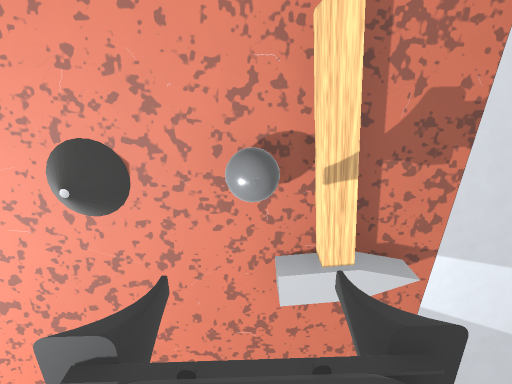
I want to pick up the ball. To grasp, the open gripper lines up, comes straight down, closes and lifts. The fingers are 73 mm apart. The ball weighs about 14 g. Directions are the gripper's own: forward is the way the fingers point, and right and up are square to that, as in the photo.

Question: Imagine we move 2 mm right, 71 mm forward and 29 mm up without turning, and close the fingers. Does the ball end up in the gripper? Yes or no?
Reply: Yes

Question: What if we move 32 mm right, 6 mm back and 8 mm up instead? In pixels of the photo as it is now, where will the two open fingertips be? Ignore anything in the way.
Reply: (242, 275) and (418, 270)

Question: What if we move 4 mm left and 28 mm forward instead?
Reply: (175, 250) and (314, 246)

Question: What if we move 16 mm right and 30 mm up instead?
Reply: (199, 221) and (379, 217)

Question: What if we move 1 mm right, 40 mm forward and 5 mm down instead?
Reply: (190, 247) and (317, 244)
